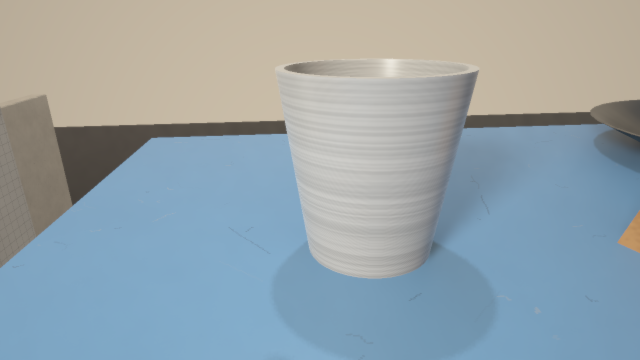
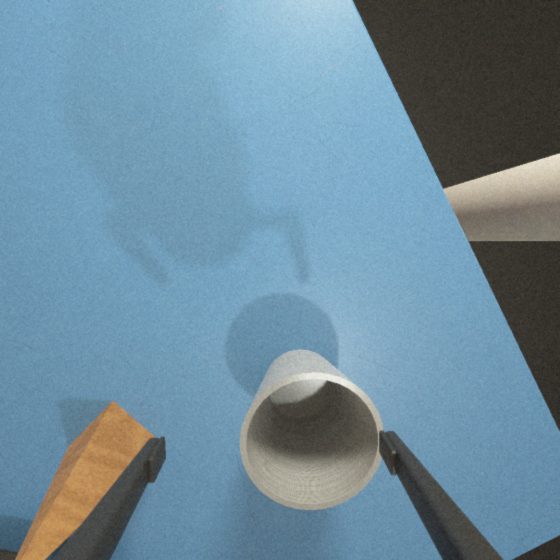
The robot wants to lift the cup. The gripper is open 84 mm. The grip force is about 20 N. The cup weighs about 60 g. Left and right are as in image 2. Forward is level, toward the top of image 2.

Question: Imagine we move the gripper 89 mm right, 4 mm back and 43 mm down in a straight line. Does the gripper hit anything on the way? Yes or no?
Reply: No
